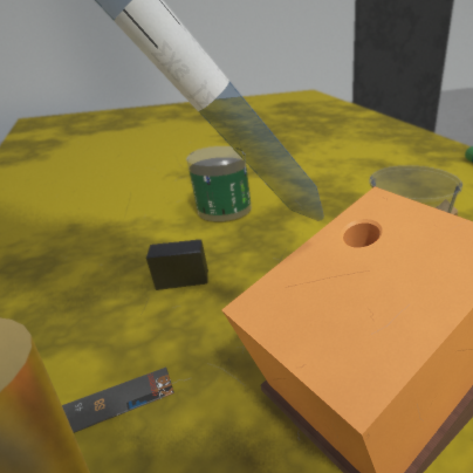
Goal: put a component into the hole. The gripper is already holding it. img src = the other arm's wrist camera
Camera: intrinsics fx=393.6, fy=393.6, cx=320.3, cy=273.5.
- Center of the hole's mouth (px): (360, 232)
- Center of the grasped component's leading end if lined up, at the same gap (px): (356, 211)
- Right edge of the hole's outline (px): (379, 228)
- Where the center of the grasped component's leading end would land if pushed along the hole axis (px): (326, 238)
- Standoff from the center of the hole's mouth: 10 mm
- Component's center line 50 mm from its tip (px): (220, 104)
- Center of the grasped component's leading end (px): (320, 218)
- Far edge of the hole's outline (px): (357, 221)

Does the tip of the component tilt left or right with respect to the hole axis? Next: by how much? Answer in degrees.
Right, 22 degrees
